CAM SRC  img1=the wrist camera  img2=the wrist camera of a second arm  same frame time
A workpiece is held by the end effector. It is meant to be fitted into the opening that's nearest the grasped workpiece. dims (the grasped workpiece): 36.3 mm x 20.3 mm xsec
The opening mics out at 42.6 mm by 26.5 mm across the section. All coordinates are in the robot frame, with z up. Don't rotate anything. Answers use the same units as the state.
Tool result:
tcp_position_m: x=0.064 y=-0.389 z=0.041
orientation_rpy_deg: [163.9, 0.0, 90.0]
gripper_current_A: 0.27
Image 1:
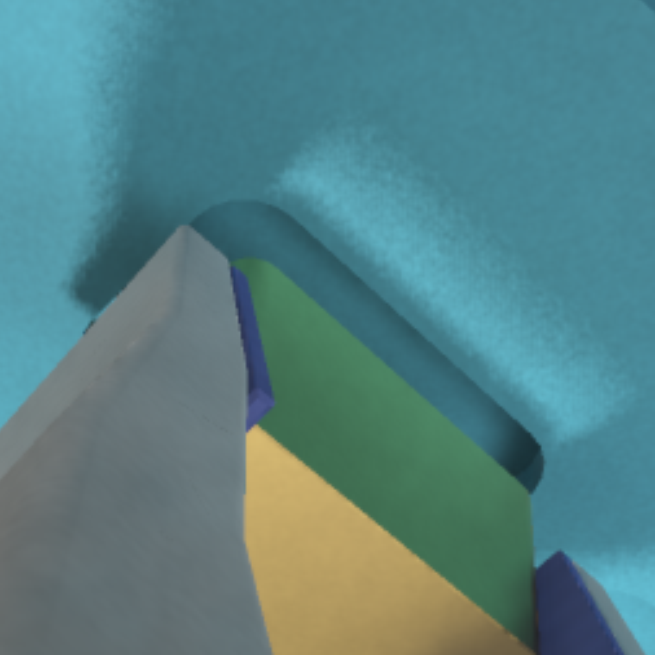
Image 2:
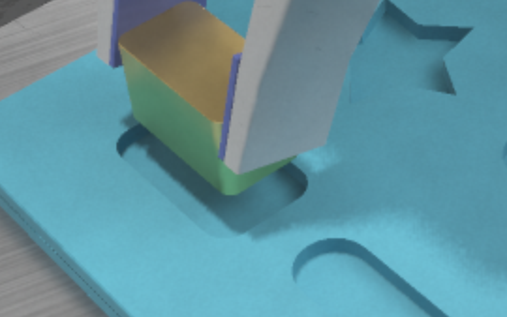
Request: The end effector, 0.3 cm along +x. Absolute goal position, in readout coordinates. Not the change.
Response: x=0.067 y=-0.389 z=0.041
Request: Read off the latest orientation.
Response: [163.9, 0.0, 90.0]
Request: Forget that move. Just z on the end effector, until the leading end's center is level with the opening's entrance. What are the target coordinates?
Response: x=0.064 y=-0.389 z=0.034
